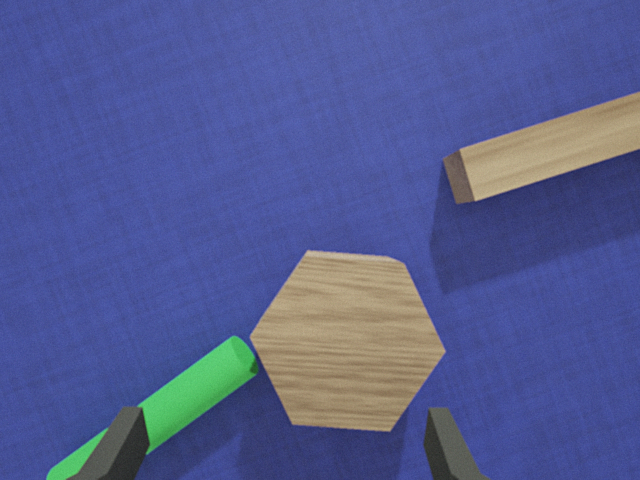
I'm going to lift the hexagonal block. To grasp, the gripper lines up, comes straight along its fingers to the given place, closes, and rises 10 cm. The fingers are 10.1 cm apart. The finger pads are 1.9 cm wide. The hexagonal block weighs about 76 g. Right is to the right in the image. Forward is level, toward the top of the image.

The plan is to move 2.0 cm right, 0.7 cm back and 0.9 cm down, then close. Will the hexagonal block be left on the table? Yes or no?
Yes

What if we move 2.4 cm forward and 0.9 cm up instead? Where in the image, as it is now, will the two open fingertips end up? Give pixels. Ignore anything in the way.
(134, 369) and (433, 370)

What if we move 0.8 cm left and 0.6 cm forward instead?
(123, 409) and (402, 410)

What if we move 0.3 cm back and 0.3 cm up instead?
(143, 439) and (428, 439)

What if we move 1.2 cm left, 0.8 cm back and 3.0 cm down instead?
(149, 409) and (380, 410)
